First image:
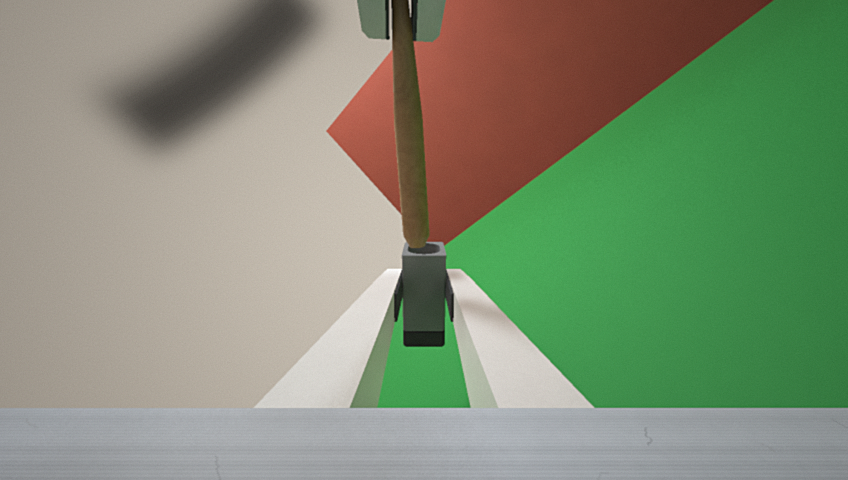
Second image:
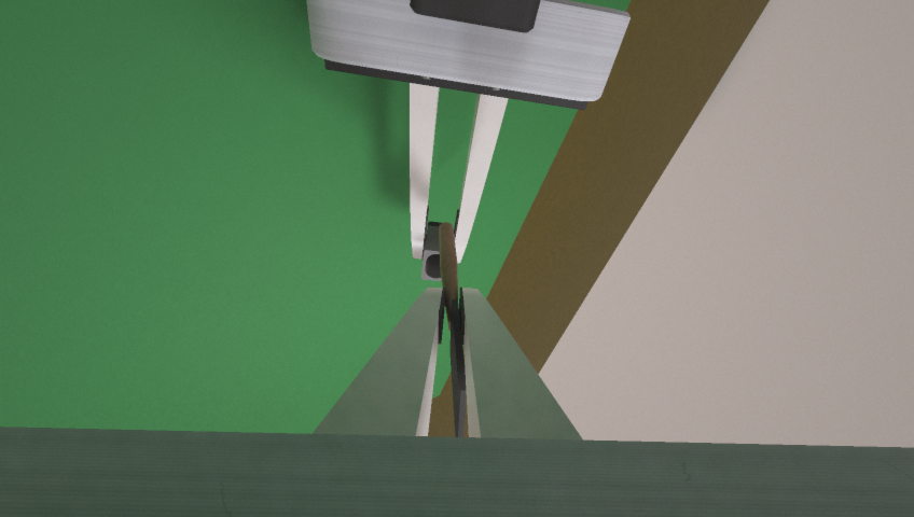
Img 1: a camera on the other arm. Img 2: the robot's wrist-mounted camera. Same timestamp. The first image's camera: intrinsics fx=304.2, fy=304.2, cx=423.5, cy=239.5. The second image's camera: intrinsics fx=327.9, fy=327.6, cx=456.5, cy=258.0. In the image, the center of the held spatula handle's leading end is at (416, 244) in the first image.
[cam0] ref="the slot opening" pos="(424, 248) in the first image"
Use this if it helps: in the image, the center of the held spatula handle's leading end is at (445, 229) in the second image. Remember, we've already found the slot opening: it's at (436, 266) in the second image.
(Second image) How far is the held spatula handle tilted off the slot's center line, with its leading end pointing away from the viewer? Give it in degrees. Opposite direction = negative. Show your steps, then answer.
Leading end at (445, 229)
50 mm back along its center line: (449, 277)
If it were straight, that would be at (443, 277)
The difference has a component of 0.1 px away from the viewer
At about 1.62 px/mm, that's 0.1 / 1.62 = 0.1 mm
Its tail end leans asin(0.1 / 50) = 0° that way
Final answer: 0
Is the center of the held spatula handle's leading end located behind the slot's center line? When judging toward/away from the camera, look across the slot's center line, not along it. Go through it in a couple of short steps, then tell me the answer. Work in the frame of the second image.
The second image: leading end at (445, 229), slot at (436, 266)
The first image: leading end at (416, 244), slot at (424, 248)
Let g be the gap along the axis, d the offset away from the second image's camera, and s the offset to the right in the second image
s ≈ 4.6 mm
In the second image it looks -23.4 mm out along the axis: 0.57 g + 0.82 d - 0.01 s = -23.4
In the first image it looks 1.2 mm out along the axis: 0.97 g + 0.25 d - 0.01 s = 1.2
Solving: g = 10.5 mm, d = -35.8 mm
Final answer: No
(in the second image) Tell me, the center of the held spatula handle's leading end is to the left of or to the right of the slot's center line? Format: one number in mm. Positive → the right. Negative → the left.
4.6
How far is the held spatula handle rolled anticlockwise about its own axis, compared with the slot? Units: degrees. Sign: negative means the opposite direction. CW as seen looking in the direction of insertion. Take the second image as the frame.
6
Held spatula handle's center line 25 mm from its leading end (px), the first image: (411, 172)
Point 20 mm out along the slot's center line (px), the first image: (424, 206)
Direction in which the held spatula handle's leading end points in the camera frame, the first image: [0.06, 0.97, 0.23]
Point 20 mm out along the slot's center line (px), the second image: (434, 283)
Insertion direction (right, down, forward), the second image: [-0.01, -0.55, 0.84]
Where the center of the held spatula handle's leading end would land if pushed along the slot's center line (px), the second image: (446, 221)
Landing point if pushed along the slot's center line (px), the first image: (416, 273)
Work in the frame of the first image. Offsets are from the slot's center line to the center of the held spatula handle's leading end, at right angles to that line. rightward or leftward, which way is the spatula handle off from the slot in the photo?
leftward
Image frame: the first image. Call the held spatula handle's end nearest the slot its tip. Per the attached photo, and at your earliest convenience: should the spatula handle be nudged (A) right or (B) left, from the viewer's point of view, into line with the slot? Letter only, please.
A
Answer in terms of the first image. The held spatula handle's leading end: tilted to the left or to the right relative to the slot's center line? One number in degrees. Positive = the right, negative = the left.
4
